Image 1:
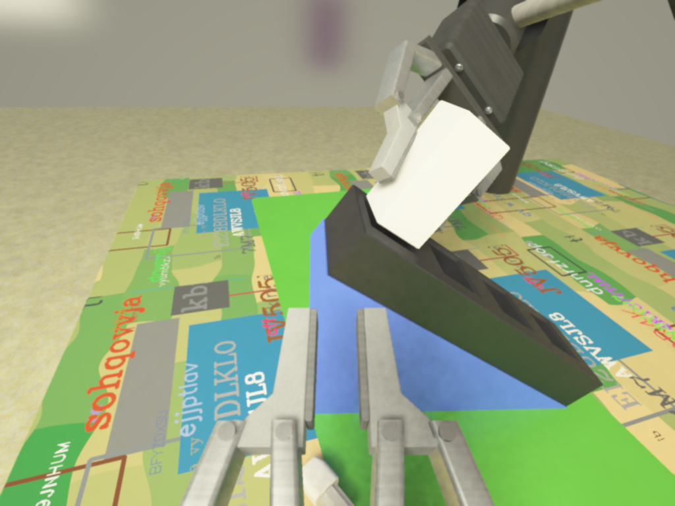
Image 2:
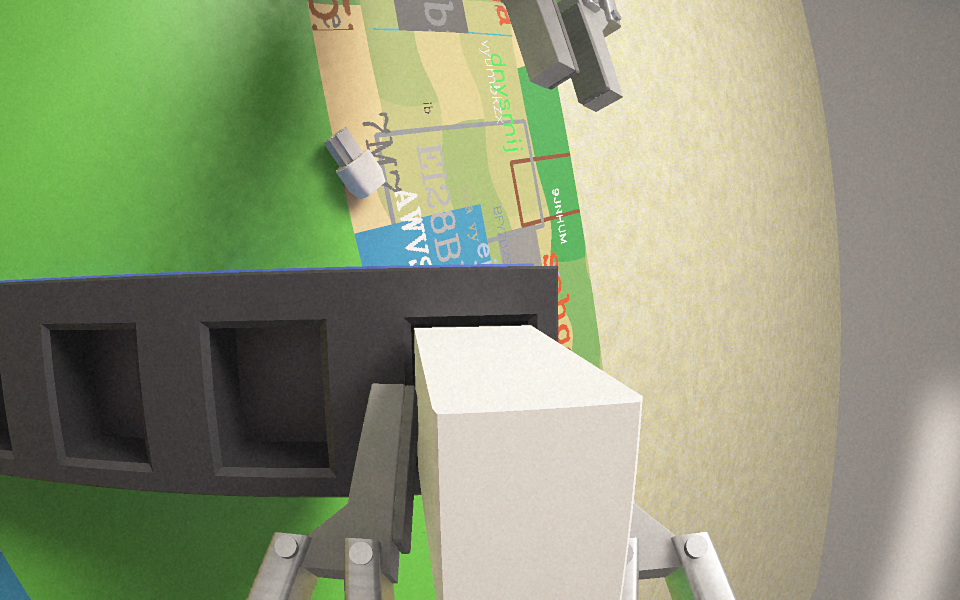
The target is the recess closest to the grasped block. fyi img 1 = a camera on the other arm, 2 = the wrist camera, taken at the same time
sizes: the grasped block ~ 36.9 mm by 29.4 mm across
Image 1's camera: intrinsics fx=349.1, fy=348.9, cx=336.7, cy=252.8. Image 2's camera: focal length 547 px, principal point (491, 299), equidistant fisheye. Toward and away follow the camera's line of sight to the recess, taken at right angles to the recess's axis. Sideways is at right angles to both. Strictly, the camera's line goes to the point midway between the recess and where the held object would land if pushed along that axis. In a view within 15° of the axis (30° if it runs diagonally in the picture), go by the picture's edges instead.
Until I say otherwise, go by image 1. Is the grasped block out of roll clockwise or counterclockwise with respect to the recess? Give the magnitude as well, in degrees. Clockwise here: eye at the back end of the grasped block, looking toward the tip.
Clockwise, 1°
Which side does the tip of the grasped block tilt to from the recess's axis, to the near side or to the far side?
Near side
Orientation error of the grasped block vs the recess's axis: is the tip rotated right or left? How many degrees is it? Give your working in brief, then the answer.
Tip at (390, 221)
50 mm back along its center line: (451, 149)
If it were straight, that would be at (453, 151)
The difference has a component of 3.6 px left
At about 1.92 px/mm, that's 3.6 / 1.92 = 1.9 mm
Its back end leans asin(1.9 / 50) = 2° that way, so its tip points right
Answer: Right, 2°
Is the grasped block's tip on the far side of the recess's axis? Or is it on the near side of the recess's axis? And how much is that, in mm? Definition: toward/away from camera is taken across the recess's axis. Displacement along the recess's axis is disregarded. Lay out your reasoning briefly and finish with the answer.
Image 1: tip at (390, 221), recess at (389, 223)
Image 2: tip at (473, 397), recess at (472, 396)
Let g be the gap along the axis, d the offset away from image 1's camera, and s the offset to the right in image 1
s ≈ 0.0 mm
In image 1 it looks 1.3 mm out along the axis: 0.96 g + 0.26 d = 1.3
In image 2 it looks 0.0 mm across the axis (right is positive): -0.81 d - 0.59 s = 0.0
Solving: g = 1.4 mm, d = 0.0 mm
Answer: 0.0 mm
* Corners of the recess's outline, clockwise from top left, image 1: (364, 195), (401, 221), (415, 253), (373, 226)
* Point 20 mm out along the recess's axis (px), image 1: (412, 197)
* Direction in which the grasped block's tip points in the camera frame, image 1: [-0.58, 0.73, 0.37]
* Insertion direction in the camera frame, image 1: [-0.59, 0.69, 0.41]
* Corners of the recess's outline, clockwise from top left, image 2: (411, 325), (529, 321), (530, 461), (416, 468)
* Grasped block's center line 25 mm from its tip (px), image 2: (489, 430)
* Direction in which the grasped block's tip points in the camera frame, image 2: [-0.17, -0.11, 0.98]
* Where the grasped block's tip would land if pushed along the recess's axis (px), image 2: (472, 396)
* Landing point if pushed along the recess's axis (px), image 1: (389, 223)
